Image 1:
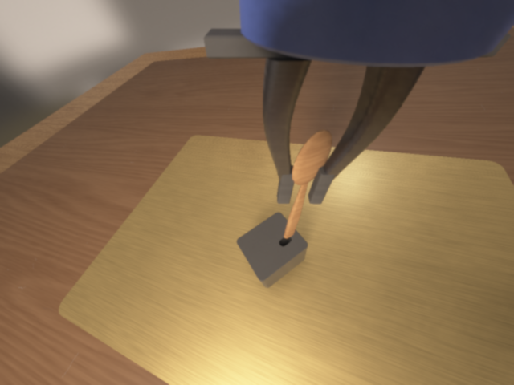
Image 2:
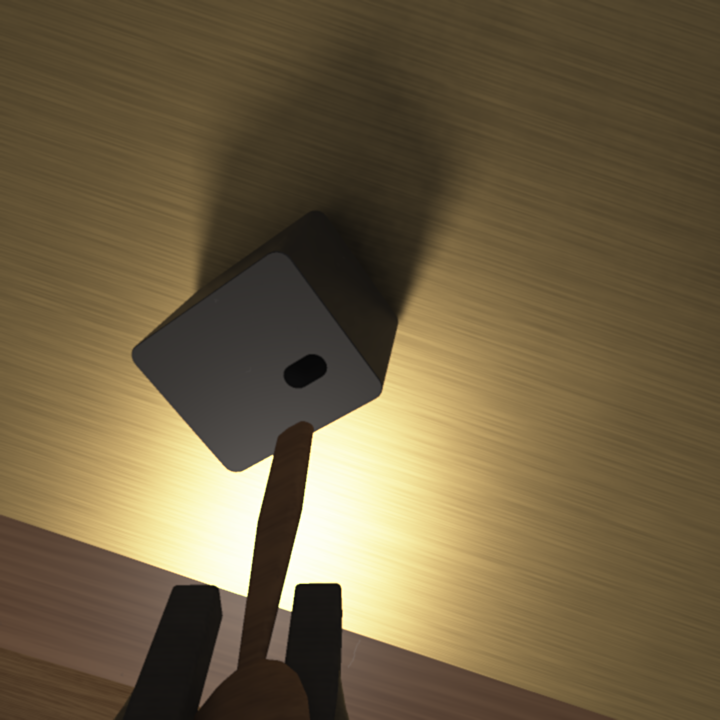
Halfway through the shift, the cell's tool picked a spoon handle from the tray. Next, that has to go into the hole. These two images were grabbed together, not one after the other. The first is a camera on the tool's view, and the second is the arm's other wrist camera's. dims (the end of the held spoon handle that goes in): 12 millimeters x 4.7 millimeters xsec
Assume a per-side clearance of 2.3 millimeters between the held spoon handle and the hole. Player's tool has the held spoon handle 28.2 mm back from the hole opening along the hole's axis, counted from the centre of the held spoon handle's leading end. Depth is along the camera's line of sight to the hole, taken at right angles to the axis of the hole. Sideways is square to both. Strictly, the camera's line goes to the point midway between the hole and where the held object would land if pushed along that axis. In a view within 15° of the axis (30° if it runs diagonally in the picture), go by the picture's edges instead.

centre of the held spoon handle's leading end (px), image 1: [288, 236]
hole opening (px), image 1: [285, 241]
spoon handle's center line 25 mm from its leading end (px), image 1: [291, 225]
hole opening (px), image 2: [305, 371]
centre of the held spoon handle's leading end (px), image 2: [296, 428]
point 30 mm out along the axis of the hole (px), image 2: [282, 416]
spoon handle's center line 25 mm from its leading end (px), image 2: [288, 473]
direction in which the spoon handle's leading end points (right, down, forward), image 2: [0.00, -0.38, 0.93]
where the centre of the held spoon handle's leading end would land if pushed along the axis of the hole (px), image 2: [315, 384]
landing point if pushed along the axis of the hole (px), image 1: [288, 244]
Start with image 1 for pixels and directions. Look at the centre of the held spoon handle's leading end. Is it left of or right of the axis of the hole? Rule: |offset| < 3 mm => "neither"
right
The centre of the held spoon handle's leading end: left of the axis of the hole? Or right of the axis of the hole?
right
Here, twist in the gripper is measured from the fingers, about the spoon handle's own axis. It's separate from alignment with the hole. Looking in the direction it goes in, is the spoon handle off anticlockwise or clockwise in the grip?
anticlockwise
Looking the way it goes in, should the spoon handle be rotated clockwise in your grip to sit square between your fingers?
Yes
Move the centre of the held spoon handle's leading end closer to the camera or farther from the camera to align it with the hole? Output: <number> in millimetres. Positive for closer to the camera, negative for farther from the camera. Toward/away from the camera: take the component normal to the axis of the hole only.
-5
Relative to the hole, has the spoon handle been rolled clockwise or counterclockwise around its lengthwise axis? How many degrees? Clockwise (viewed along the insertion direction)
5° clockwise
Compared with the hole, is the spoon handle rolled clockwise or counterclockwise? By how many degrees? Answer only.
5° clockwise
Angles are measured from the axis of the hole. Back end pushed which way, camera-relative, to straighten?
Toward the camera.
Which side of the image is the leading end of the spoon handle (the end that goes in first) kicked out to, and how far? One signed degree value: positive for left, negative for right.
8°
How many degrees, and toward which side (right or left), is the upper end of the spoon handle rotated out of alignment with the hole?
8° to the right
